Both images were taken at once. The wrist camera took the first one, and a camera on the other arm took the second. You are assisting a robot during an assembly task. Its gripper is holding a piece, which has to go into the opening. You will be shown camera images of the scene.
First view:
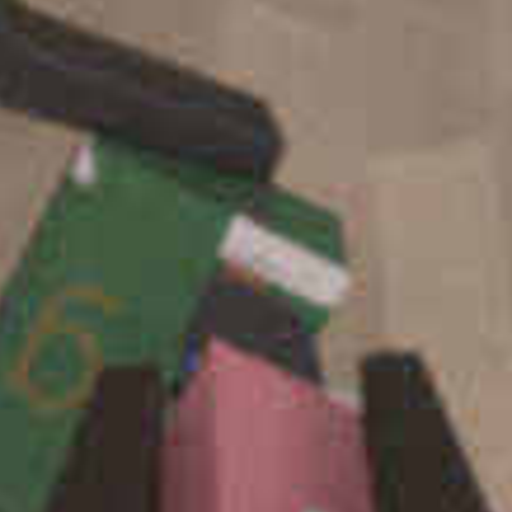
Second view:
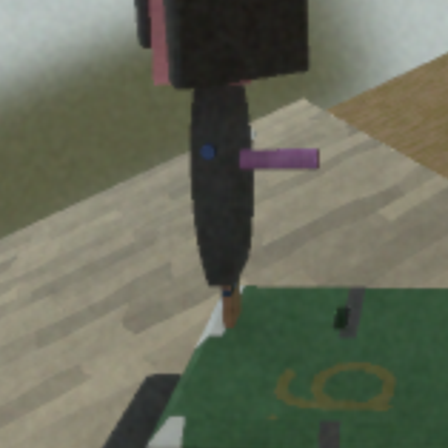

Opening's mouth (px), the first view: (191, 398)
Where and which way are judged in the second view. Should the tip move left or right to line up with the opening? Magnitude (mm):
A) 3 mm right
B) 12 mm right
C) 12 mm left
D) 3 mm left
B
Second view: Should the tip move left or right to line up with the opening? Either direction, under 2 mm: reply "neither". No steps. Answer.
Right
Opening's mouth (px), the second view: (342, 317)
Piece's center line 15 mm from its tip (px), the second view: (224, 184)
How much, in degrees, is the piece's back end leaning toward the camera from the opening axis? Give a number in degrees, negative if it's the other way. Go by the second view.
-2.0
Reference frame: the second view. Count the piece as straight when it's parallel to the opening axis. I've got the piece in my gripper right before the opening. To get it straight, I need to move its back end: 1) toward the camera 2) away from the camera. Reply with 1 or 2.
1
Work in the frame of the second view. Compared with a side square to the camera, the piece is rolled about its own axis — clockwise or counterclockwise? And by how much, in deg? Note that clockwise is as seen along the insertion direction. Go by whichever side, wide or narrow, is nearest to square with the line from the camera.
Hard to tell from this view: somewhere between 23.0° clockwise and 11.0° counterclockwise. I'd look again from closer, or from another side.
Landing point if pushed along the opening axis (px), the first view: (243, 272)
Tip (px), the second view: (232, 319)
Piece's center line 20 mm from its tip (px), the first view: (252, 386)
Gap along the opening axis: 0 mm
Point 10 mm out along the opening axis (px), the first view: (186, 459)
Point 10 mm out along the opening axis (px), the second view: (338, 229)
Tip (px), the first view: (243, 273)
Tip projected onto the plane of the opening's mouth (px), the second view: (232, 321)
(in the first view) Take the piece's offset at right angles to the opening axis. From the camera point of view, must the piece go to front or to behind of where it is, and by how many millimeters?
To behind, 11 mm
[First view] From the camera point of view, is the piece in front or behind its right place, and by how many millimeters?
In front, 11 mm
